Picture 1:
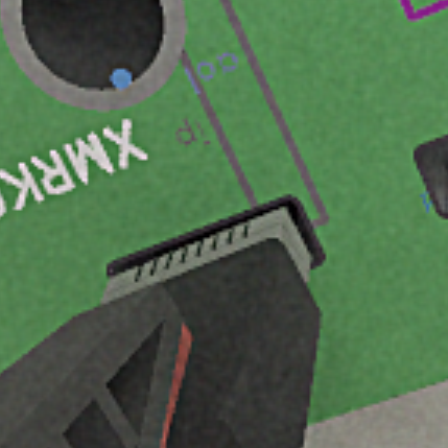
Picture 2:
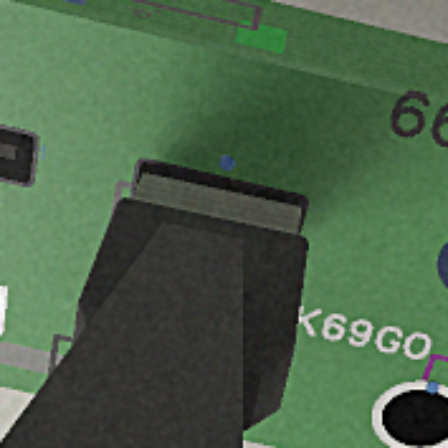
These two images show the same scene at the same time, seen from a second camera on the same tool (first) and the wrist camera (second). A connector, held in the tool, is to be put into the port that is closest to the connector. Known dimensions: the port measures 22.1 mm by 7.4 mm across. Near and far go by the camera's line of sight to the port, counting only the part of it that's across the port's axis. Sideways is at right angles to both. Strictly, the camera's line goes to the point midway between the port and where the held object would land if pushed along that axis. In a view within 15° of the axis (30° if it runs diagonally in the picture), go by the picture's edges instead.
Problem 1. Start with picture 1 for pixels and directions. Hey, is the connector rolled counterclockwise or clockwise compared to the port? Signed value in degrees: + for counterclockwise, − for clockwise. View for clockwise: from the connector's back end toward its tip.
1
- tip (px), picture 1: (209, 268)
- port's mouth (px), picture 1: (214, 263)
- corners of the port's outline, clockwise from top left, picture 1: (109, 267), (293, 198), (321, 259), (140, 325)
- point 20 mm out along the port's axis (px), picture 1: (180, 348)
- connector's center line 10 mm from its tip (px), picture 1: (197, 314)
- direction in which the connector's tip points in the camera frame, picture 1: [0.09, -0.57, 0.82]
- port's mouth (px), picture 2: (217, 203)
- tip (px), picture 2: (218, 211)
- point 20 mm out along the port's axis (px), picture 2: (197, 291)
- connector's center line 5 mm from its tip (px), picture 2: (213, 229)
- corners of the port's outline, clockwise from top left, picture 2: (140, 161), (305, 199), (292, 245), (132, 207)
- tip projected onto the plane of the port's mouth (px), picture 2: (219, 205)
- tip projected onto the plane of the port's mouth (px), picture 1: (211, 262)
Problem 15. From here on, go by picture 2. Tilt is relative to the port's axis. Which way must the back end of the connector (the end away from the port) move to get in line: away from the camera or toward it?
Away from the camera
